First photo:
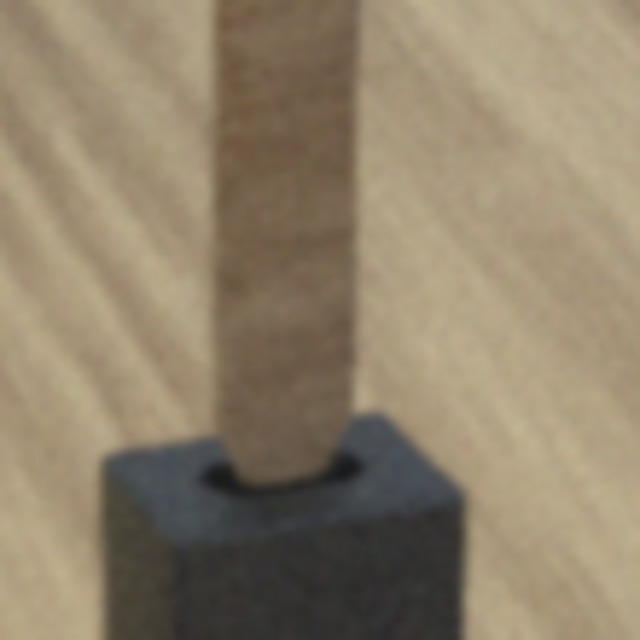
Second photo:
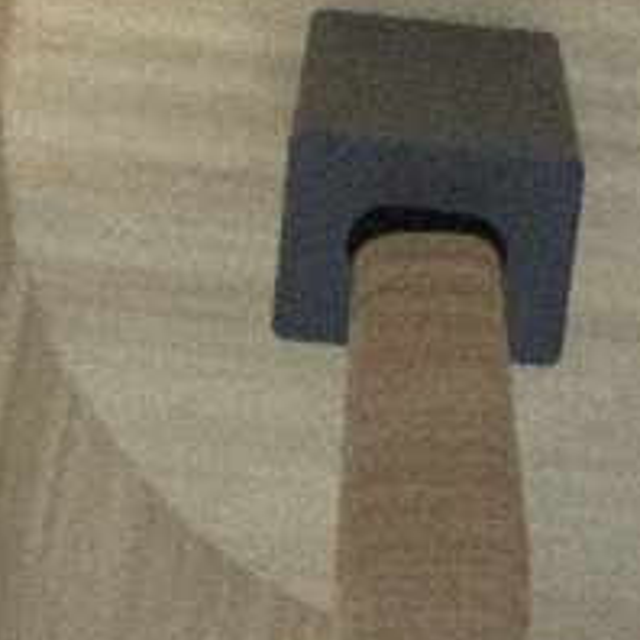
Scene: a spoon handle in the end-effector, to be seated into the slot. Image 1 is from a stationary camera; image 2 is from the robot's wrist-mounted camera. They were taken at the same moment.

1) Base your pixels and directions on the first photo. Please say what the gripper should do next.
Turn the spoon handle 7° clockwise, as seen from its back end. Then guide it straight in.
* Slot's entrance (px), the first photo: (283, 472)
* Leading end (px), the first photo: (283, 470)
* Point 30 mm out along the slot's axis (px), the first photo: (284, 22)
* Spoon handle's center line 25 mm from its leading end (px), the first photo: (285, 96)
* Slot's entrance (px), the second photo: (426, 251)
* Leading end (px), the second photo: (426, 252)
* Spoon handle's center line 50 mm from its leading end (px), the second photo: (431, 529)
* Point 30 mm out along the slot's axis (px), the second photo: (427, 400)
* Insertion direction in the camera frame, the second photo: [0.01, -0.33, 0.94]
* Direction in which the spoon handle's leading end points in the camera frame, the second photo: [0.01, -0.33, 0.94]
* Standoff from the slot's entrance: 0 mm
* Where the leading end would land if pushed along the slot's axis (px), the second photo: (426, 252)
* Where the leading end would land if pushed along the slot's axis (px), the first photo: (283, 472)
